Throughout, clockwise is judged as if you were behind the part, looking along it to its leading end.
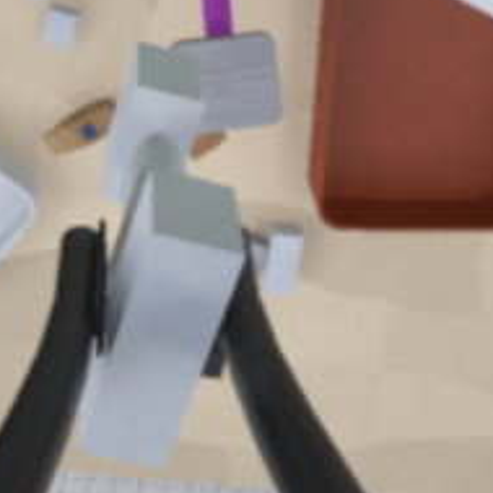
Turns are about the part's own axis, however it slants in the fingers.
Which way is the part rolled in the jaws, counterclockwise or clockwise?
Clockwise
